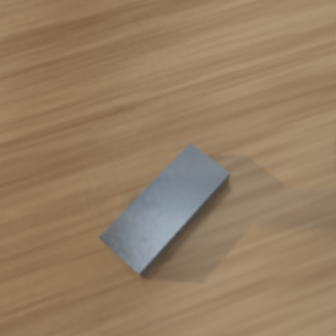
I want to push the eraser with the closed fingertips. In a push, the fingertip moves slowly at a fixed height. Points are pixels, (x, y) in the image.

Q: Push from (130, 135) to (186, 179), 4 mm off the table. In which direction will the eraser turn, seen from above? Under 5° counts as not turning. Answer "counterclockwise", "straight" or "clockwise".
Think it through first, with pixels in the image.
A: In the image, it goes mostly right.
The center of mass is at (167, 208).
The push's line passes above the center of mass.
Pushing right, above the center of mass, turns it clockwise.
Answer: clockwise
